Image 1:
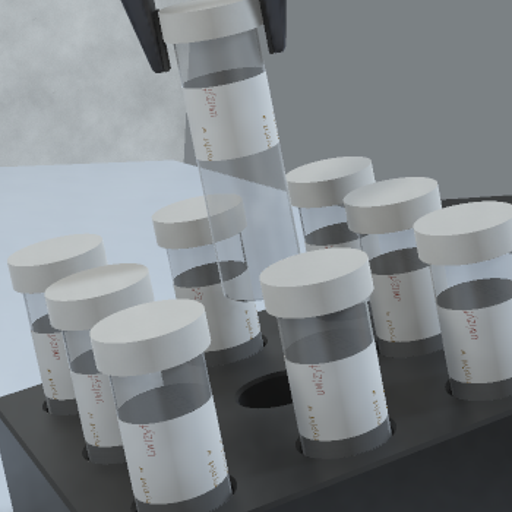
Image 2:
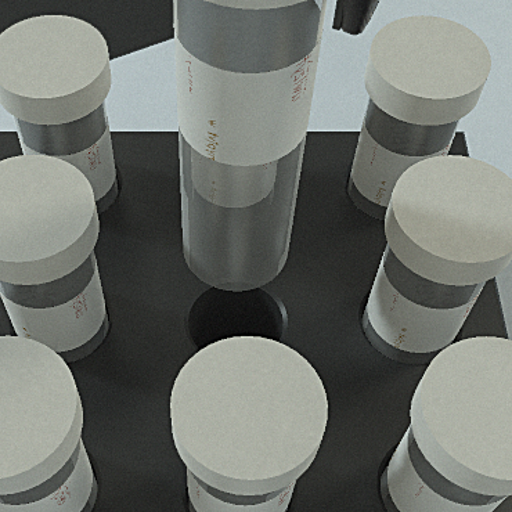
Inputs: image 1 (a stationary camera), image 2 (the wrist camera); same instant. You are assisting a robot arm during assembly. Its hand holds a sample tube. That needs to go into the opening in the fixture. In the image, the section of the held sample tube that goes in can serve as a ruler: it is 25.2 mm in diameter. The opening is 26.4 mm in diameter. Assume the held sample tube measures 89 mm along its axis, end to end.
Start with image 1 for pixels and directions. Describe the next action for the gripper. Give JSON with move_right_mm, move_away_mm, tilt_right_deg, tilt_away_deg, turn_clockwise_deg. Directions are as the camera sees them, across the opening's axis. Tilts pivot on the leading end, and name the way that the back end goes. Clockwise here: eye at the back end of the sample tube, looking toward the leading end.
{"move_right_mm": -1.3, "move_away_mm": 0.2, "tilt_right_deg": 0, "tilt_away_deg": 0, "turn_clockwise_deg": 0}
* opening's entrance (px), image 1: [280, 388]
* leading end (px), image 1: [264, 287]
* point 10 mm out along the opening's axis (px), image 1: [274, 357]
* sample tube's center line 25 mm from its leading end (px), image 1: [249, 209]
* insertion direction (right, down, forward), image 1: [0.18, 0.97, 0.14]
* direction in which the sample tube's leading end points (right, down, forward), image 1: [0.18, 0.97, 0.14]
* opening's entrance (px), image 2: [235, 319]
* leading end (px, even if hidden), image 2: [235, 249]
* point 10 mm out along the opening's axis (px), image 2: [237, 300]
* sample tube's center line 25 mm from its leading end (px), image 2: [239, 180]
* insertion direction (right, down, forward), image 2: [0.00, 0.49, 0.87]
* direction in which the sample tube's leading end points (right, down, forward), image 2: [0.00, 0.49, 0.87]
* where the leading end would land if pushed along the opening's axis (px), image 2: [231, 317]
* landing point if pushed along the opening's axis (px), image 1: [284, 387]

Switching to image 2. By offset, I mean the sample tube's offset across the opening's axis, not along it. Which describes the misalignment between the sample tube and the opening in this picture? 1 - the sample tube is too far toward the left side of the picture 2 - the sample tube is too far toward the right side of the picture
1

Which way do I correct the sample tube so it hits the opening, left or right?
right
